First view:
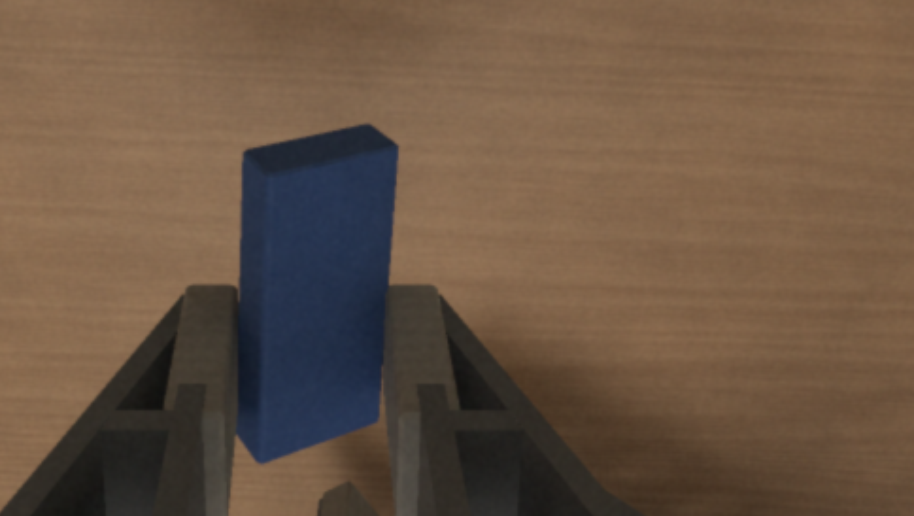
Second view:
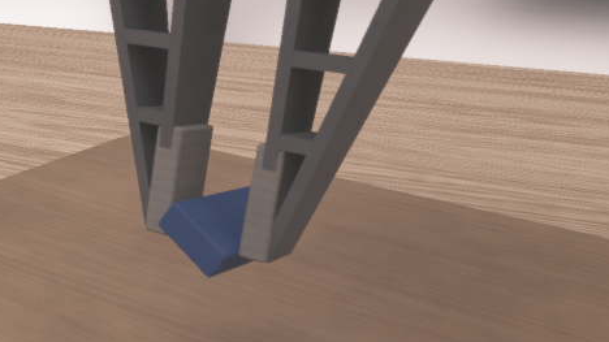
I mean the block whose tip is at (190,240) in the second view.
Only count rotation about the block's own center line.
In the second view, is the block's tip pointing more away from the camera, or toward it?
Toward
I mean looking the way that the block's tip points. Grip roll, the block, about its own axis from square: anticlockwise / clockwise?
Anticlockwise
